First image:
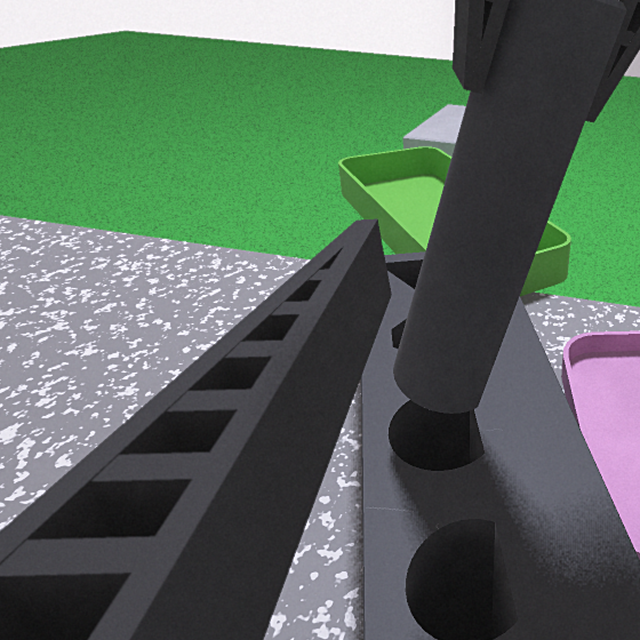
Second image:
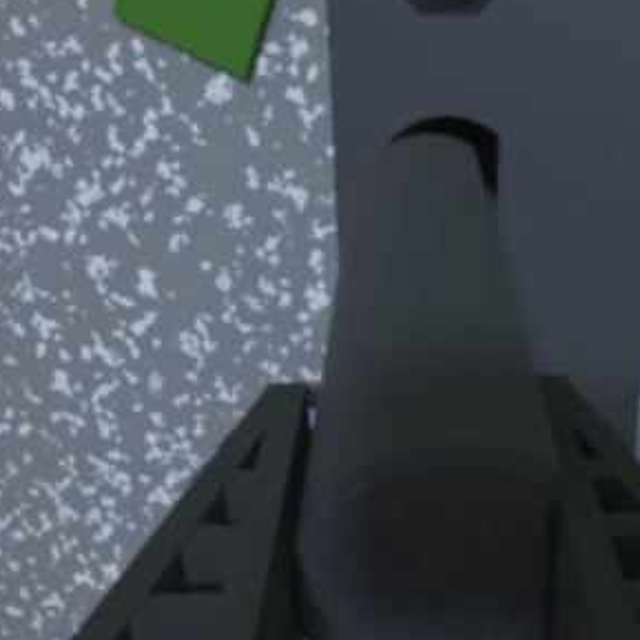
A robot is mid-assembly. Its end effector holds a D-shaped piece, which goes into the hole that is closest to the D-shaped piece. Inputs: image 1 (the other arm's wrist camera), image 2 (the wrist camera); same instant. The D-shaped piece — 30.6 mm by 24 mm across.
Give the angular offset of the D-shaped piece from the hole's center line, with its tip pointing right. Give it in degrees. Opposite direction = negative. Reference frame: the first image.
-15.1
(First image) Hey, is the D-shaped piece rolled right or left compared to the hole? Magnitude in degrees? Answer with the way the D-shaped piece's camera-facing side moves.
right, 0.4°
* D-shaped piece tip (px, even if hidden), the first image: (442, 378)
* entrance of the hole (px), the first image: (443, 426)
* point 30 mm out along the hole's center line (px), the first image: (442, 351)
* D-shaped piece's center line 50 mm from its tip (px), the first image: (488, 240)
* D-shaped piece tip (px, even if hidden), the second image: (428, 212)
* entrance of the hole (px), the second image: (447, 199)
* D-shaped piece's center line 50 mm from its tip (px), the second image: (436, 310)
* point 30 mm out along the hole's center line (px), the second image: (412, 235)
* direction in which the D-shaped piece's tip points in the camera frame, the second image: [-0.01, -0.47, 0.88]
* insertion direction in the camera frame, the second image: [0.25, -0.40, 0.88]
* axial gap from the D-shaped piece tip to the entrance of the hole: 18.5 mm
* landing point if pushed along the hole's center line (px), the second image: (448, 192)
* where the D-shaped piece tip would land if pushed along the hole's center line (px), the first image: (443, 422)
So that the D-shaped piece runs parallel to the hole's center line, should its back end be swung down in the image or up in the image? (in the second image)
up
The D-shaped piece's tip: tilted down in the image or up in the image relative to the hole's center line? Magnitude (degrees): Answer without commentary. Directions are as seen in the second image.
up, 3.4°
